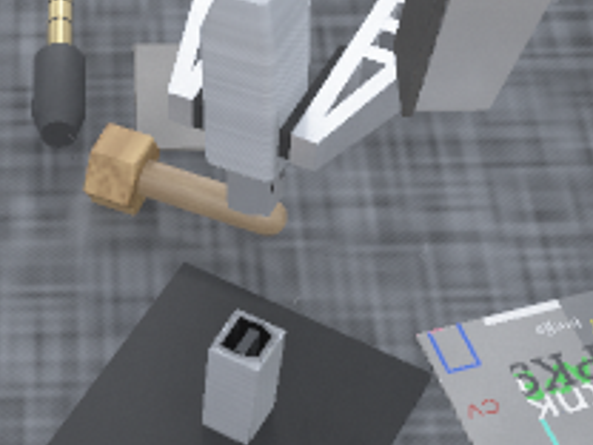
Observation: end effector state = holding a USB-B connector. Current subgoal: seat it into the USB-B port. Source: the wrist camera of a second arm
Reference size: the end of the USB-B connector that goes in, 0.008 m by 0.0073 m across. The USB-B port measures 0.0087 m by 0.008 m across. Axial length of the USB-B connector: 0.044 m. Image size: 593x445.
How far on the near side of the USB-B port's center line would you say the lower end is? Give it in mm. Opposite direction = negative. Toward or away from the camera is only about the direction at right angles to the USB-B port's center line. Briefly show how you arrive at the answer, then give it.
Lower end at (257, 200), USB-B port at (247, 338)
Gap along the axis ≈ 45.3 mm
Pushed straight in, it lands at (238, 359)
Its miss has a component of 22.0 px to the near side
Scale that way ≈ 4.02 px/mm
Offset = 22.0 / 4.02 = 5.5 mm
So: 5.5
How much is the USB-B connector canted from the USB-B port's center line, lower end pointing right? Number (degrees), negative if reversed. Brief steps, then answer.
Lower end at (257, 200)
30 mm back along its center line: (255, 58)
If it were straight, that would be at (273, 64)
The difference has a component of 18.8 px left
At about 6.5 px/mm, that's 18.8 / 6.5 = 2.9 mm
Its upper end leans asin(2.9 / 30) = 6° that way, so its lower end points right
So: 6
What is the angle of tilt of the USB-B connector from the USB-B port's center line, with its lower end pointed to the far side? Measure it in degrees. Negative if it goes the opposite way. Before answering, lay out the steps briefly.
Lower end at (257, 200)
30 mm back along its center line: (255, 58)
If it were straight, that would be at (273, 64)
The difference has a component of 5.3 px to the far side
At about 4.51 px/mm, that's 5.3 / 4.51 = 1.2 mm
Its upper end leans asin(1.2 / 30) = 2° that way, so its lower end points to the near side
So: -2
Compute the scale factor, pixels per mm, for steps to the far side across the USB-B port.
4.0
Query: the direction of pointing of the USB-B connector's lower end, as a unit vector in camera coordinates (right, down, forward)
[0.11, 0.57, 0.82]
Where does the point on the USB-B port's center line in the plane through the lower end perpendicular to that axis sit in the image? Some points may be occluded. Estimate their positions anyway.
(268, 177)
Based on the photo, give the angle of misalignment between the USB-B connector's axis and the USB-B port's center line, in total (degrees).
6
